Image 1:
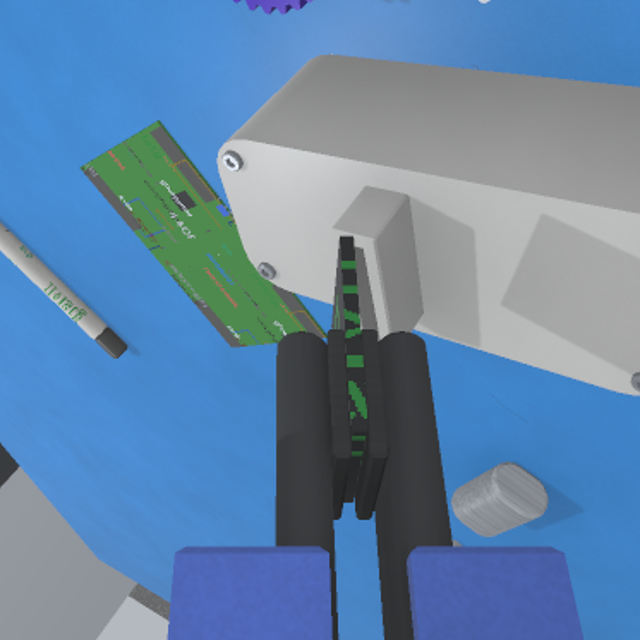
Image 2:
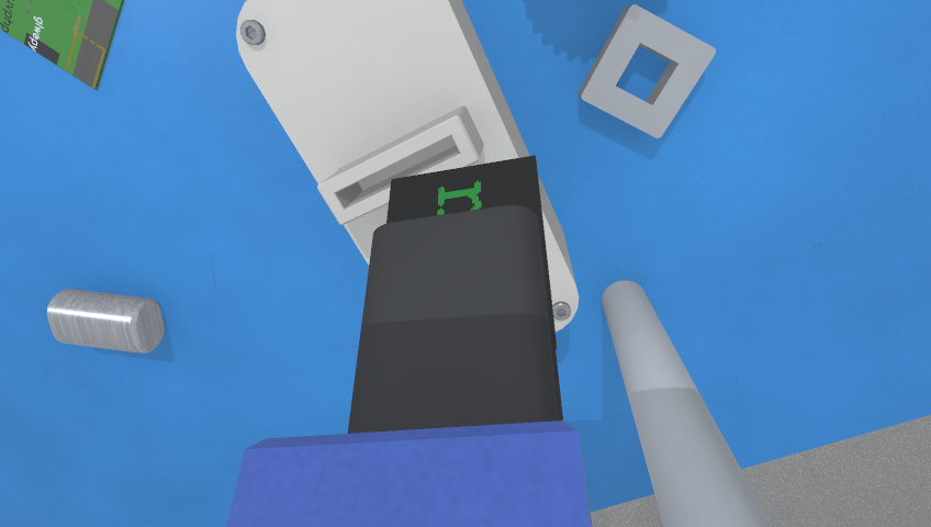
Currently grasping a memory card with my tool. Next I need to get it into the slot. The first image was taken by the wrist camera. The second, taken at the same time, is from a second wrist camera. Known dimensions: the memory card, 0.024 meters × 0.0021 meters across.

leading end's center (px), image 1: [341, 282]
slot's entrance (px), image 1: [363, 298]
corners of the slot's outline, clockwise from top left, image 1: [344, 244], [362, 249], [380, 346], [364, 341]
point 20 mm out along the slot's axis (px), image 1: [307, 378]
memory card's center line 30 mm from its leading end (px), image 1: [352, 456]
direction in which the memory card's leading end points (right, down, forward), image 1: [0.00, -0.79, 0.61]
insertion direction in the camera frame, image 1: [0.53, -0.65, 0.54]
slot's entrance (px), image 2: [395, 174]
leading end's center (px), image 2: [462, 171]
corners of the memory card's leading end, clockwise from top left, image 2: [391, 178], [535, 154], [536, 163], [395, 186]
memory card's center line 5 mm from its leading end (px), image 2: [462, 194]
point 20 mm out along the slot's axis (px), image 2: [365, 209]
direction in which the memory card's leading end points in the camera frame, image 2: [0.00, -0.84, 0.54]
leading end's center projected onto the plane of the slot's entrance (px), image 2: [467, 158]
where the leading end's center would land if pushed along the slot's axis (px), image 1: [368, 246]

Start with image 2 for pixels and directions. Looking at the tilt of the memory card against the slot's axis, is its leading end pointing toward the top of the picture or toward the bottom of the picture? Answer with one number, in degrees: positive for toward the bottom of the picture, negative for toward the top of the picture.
-32

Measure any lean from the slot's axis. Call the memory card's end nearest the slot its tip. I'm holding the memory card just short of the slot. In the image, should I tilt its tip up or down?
Down

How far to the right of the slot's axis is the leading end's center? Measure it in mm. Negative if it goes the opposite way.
+13.6

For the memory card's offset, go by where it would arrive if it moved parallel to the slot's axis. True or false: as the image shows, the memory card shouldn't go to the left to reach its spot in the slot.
False

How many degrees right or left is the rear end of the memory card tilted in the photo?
5° right.

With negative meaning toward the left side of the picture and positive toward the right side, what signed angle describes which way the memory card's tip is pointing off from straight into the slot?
-5°

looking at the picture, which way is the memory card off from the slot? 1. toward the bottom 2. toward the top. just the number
2

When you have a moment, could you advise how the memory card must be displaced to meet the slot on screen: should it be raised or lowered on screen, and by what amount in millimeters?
Lowered, 3.4 mm

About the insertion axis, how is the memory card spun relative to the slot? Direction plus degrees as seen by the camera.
CW 15°

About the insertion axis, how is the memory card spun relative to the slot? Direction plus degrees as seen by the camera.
CW 15°

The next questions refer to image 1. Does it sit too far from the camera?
No.

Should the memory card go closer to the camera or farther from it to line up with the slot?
Farther
